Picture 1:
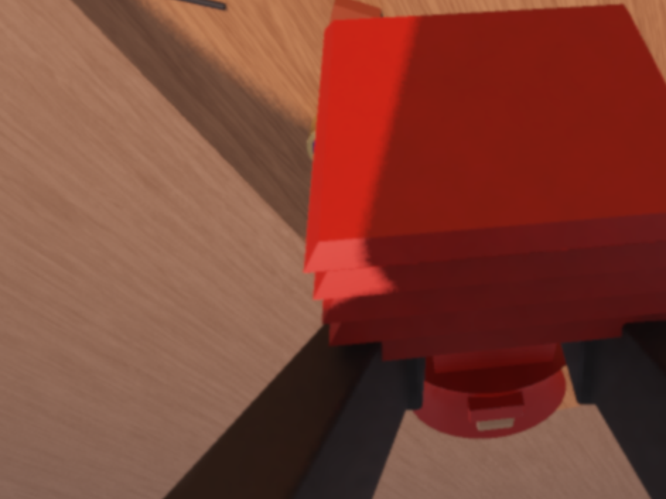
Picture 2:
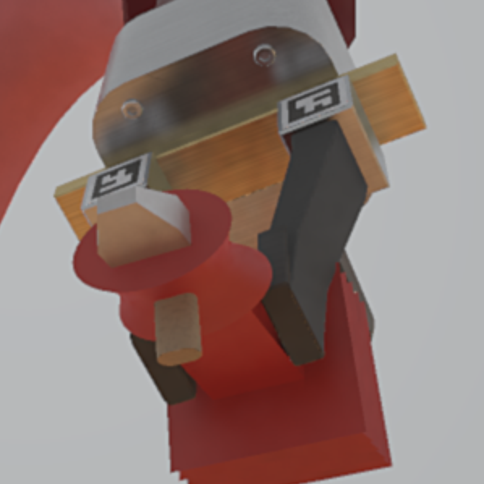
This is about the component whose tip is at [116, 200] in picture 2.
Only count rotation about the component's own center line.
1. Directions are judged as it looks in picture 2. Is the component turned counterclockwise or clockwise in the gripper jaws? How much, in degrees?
clockwise, 5°
